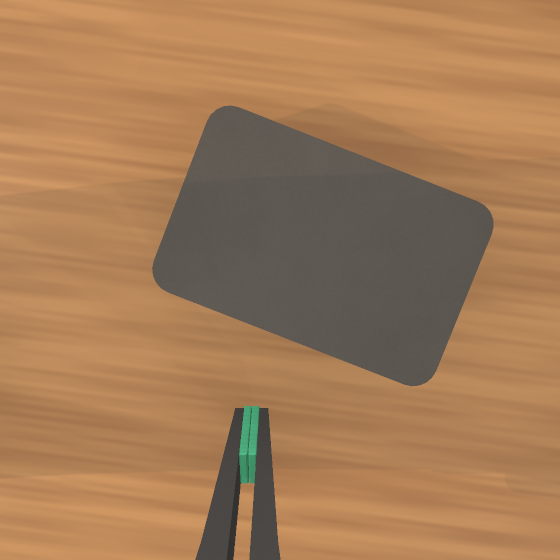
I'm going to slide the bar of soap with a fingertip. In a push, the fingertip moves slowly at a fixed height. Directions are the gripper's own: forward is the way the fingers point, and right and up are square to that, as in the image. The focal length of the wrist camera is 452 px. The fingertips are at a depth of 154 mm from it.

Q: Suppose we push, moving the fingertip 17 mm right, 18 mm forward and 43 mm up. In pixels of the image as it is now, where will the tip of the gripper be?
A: [302, 283]

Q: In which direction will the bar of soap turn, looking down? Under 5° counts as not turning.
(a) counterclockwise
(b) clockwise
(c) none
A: c
